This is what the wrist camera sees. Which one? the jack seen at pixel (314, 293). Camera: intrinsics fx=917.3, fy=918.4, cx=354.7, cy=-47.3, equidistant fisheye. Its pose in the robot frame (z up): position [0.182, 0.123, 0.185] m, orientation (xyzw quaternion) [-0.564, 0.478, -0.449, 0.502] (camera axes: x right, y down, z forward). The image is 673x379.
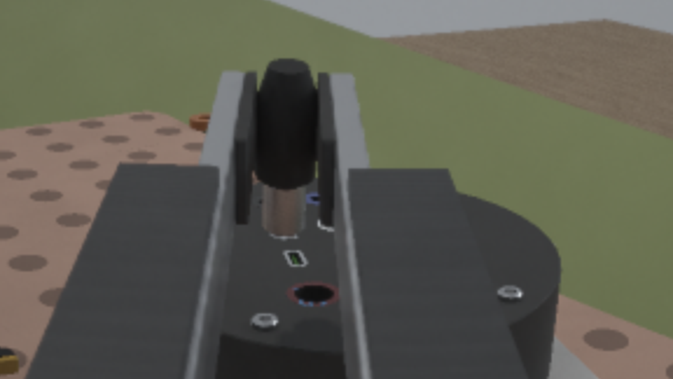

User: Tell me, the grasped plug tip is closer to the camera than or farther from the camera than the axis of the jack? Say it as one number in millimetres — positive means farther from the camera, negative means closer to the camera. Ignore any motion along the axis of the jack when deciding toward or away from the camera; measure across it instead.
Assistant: -9.4
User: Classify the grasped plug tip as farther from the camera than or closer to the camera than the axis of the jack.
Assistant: closer
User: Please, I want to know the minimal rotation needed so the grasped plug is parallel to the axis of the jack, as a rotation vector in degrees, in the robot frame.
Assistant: [-3, 8, 0]
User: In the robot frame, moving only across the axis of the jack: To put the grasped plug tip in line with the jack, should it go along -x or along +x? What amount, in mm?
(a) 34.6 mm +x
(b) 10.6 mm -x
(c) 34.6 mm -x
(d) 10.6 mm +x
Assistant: d
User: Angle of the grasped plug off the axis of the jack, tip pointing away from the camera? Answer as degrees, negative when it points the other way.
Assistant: 8.8
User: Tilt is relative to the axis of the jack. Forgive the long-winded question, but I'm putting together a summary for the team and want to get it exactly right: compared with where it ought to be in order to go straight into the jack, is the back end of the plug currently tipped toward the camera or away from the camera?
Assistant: Toward
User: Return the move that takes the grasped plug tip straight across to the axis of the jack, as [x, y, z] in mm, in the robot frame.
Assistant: [10.6, -5.1, 0.0]
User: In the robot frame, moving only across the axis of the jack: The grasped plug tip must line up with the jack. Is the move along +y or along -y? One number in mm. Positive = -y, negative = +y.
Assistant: 5.1
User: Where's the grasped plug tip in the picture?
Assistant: (283, 230)
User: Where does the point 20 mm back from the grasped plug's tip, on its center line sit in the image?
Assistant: (285, 148)
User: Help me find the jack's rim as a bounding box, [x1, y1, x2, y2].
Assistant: [294, 285, 334, 302]
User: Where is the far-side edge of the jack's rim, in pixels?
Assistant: (314, 285)
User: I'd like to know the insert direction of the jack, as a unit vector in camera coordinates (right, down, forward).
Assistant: [-0.03, 1.00, 0.09]
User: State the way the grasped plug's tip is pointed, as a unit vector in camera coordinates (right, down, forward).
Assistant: [-0.05, 0.97, 0.24]
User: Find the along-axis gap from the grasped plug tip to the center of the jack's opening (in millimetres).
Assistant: 20.3
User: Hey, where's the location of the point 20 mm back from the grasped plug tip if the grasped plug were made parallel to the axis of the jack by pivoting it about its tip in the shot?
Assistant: (284, 143)
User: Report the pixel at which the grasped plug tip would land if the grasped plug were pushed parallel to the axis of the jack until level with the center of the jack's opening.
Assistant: (283, 311)
